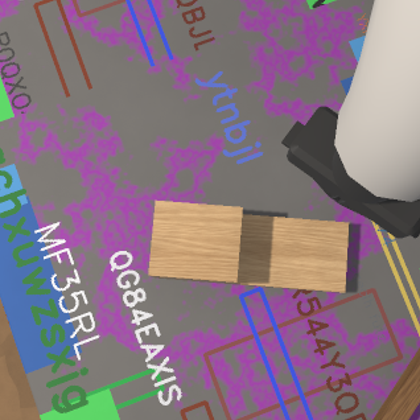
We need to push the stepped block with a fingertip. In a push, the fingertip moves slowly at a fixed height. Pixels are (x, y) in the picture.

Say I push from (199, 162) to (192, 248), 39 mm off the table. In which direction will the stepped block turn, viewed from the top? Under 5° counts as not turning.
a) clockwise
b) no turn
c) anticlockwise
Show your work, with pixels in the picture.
In the picture, it goes mostly down.
The center of mass is at (226, 247).
The push's line passes left of the center of mass.
Pushing down, left of the center of mass, turns it counterclockwise.
Answer: c
